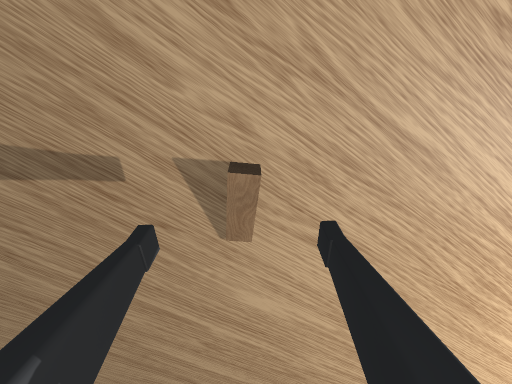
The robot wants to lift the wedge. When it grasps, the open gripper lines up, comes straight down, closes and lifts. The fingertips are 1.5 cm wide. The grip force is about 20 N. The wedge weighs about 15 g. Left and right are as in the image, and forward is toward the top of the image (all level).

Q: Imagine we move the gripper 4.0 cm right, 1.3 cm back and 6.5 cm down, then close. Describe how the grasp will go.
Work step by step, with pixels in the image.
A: Open fingertips: [237, 199] and [344, 197]
Their height above the table: 0.7 cm
Way in: a finger hits the wedge at [234, 197].
Answer: A finger hits the wedge on the way in.
